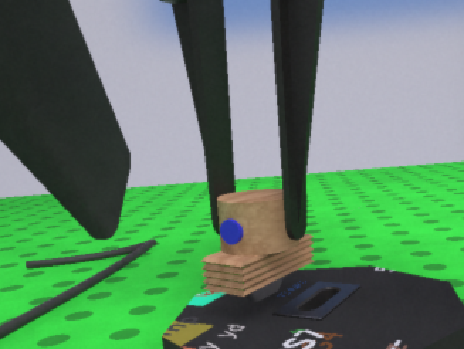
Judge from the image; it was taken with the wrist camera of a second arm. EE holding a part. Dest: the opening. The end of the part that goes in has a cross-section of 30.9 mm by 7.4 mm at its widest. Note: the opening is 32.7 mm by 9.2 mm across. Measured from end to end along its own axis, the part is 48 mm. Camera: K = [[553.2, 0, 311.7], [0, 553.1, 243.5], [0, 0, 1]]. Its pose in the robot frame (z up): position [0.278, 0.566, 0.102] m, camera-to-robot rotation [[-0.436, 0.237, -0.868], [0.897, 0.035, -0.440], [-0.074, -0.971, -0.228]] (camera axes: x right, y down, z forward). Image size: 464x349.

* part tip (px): (264, 295)
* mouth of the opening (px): (319, 297)
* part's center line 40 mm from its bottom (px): (258, 213)
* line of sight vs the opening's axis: 71°
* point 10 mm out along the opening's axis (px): (317, 277)
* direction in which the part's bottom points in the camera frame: [0.04, 0.97, 0.24]
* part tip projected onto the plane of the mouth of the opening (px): (264, 299)
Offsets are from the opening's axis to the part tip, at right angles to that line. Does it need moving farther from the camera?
No.
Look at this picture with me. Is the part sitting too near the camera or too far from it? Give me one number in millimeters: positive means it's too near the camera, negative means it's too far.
-5.0 mm
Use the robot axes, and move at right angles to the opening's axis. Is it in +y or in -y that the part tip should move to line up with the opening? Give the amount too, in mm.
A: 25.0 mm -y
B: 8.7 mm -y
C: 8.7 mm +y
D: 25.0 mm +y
D
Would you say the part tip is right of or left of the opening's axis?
left
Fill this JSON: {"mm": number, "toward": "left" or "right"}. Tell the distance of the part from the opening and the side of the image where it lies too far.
{"mm": 25.9, "toward": "left"}
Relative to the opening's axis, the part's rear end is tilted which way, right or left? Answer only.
right
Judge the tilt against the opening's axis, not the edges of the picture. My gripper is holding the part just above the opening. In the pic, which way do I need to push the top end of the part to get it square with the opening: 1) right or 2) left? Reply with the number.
2
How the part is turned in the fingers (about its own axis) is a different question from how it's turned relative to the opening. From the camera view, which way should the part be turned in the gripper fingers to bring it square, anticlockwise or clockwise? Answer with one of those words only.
anticlockwise
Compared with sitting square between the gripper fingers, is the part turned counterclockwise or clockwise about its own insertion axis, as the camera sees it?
Clockwise
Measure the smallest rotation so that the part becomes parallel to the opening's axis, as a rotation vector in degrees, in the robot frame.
[2, 0, 0]
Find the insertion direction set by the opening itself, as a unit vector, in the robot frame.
[0.00, 0.00, -1.00]
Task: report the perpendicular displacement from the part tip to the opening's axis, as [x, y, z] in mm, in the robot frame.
[-8.4, 25.0, 0.0]
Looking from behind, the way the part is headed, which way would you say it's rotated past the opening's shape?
Clockwise.
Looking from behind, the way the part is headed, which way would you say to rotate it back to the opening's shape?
Counterclockwise.
